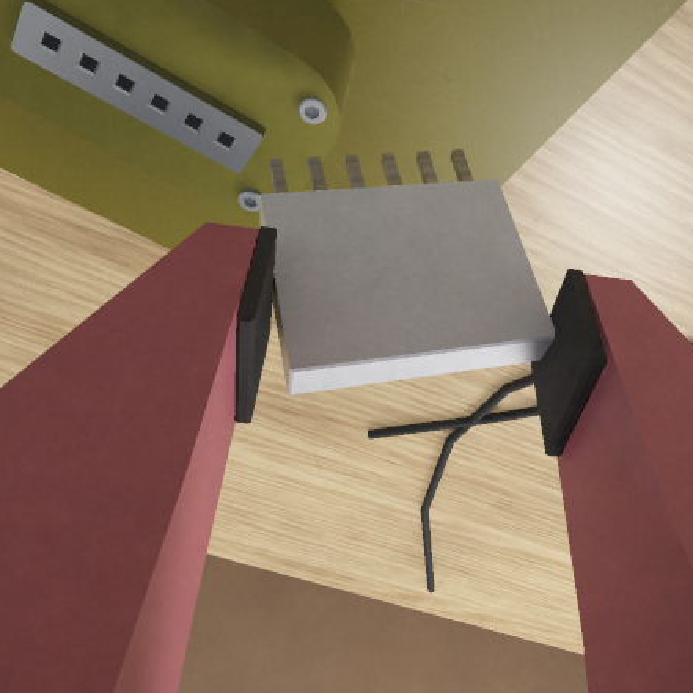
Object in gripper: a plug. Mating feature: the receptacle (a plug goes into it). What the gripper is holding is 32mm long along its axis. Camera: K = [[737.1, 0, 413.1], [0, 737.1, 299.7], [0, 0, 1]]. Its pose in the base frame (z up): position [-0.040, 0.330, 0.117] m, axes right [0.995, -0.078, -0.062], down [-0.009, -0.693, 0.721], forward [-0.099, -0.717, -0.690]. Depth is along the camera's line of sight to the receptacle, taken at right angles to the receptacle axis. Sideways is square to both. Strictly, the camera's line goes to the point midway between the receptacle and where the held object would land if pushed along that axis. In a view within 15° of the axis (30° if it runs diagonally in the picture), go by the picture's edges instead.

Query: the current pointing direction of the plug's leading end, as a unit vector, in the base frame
[-0.27, 0.25, -0.93]

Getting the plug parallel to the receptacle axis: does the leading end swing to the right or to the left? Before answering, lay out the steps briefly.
Leading end at (369, 157)
30 mm back along its center line: (421, 348)
If it were straight, that would be at (340, 319)
The difference has a component of 92.5 px to the right
At about 8.57 px/mm, that's 92.5 / 8.57 = 10.8 mm
Its rear end leans asin(10.8 / 30) = 21° that way, so its leading end points to the left
Final answer: right

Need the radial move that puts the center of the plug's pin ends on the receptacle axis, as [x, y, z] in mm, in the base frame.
[-31.6, 7.7, 0.0]

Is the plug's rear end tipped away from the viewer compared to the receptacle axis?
yes

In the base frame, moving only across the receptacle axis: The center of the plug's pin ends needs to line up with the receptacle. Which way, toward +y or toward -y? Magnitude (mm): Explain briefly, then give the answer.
Move to the right ≈ -31.2 mm, along [0.86, -0.50, 0.00]
Move away from the viewer ≈ 9.2 mm, along [-0.50, -0.86, 0.00]
y: -31.2 × -0.5 + 9.2 × -0.86 = 7.7 mm
Final answer: +y, 7.7 mm

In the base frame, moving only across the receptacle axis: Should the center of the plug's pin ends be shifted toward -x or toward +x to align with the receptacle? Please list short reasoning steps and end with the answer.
Move to the right ≈ -31.2 mm, along [0.86, -0.50, 0.00]
Move away from the viewer ≈ 9.2 mm, along [-0.50, -0.86, 0.00]
x: -31.2 × 0.86 + 9.2 × -0.5 = -31.4 mm
Final answer: -x

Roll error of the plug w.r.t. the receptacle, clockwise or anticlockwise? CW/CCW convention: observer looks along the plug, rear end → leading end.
anticlockwise

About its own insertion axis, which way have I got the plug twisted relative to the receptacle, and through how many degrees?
Counterclockwise, through 25 degrees.

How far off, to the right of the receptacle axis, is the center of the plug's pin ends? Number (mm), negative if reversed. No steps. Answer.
31.2

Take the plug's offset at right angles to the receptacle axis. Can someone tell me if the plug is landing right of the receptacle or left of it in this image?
It's landing right of it.
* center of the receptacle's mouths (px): (141, 94)
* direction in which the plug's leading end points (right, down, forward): [-0.23, -0.84, 0.49]
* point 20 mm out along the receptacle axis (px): (88, 182)
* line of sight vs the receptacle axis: 38°
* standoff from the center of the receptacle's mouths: 5.6 mm
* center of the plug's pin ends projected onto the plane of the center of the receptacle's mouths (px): (373, 134)
